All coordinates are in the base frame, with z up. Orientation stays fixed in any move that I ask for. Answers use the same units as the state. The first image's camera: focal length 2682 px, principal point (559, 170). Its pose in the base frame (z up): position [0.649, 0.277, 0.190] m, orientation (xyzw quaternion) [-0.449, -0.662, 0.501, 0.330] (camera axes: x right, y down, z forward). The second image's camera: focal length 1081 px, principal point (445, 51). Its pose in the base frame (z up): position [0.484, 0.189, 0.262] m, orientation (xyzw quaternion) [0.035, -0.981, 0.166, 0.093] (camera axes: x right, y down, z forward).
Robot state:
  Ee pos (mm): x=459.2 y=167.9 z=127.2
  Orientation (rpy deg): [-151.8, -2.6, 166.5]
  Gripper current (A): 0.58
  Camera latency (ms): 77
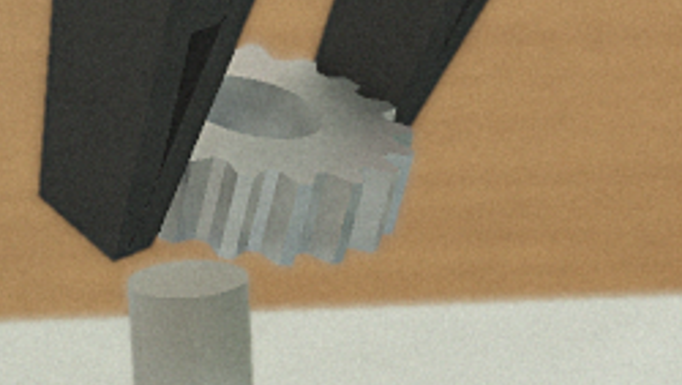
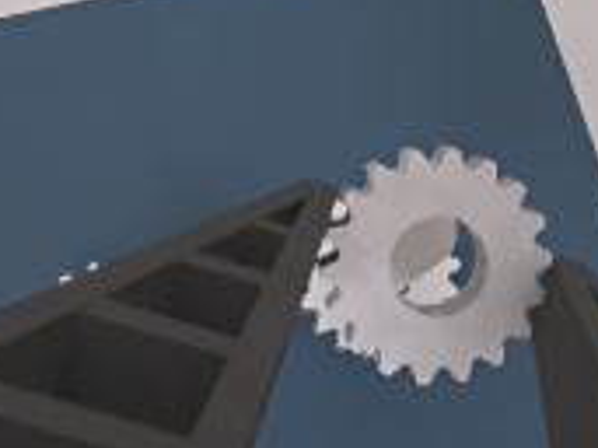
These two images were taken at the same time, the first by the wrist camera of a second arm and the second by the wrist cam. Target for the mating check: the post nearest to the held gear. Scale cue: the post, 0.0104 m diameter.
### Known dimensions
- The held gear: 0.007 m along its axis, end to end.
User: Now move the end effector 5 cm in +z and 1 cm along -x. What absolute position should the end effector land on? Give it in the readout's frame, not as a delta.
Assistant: x=449.2 y=167.9 z=177.2

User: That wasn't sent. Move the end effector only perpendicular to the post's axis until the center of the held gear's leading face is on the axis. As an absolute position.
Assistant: x=459.1 y=163.1 z=127.2
